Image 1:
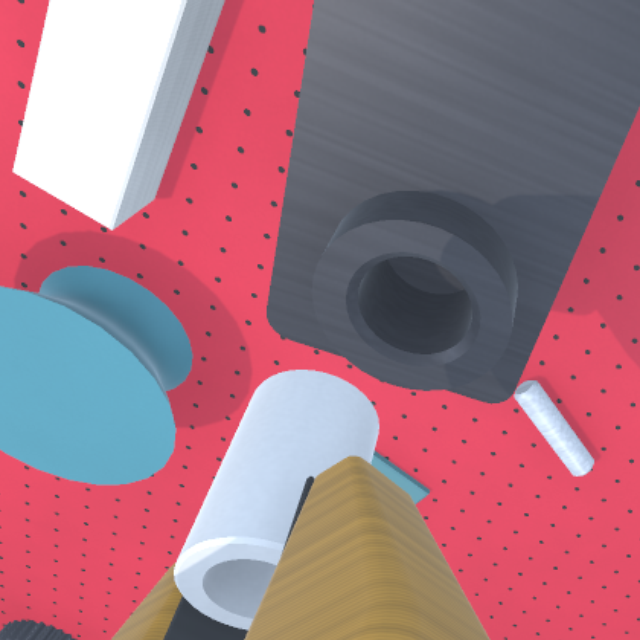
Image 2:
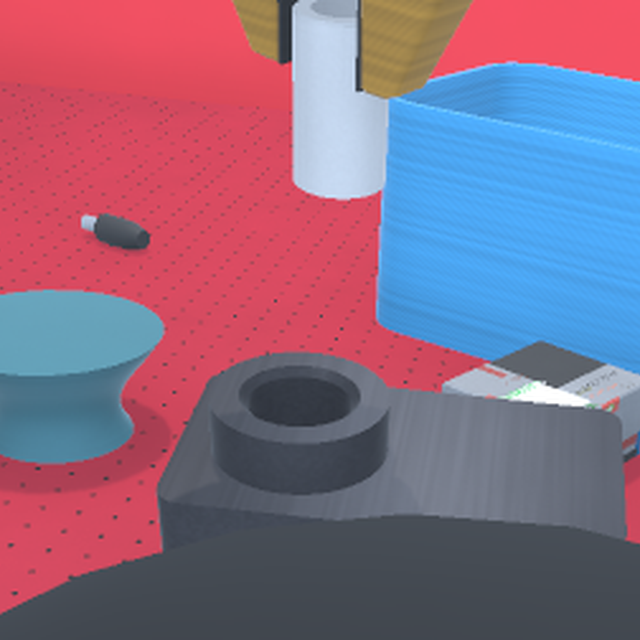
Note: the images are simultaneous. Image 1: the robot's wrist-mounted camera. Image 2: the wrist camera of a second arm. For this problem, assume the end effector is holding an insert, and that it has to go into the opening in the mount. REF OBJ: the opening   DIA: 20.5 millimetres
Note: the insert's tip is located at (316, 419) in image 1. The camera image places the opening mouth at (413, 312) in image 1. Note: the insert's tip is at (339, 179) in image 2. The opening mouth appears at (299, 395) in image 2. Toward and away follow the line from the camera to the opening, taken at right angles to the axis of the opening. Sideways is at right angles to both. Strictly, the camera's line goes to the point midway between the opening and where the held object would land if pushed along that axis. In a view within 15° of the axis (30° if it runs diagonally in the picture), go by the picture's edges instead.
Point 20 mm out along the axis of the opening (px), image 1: (391, 379)
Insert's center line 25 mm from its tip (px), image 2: (342, 31)
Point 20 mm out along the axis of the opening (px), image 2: (299, 299)
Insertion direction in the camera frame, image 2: [-0.05, 0.77, 0.64]
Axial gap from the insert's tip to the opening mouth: 40.2 mm
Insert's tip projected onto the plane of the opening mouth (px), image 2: (336, 379)
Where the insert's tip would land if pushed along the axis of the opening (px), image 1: (379, 270)
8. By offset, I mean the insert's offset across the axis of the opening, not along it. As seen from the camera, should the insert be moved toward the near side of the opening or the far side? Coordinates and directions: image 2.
near
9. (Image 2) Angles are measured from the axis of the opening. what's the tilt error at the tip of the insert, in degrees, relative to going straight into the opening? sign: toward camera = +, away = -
-3°
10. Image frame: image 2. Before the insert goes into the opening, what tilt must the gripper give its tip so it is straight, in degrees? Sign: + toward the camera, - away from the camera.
+3°
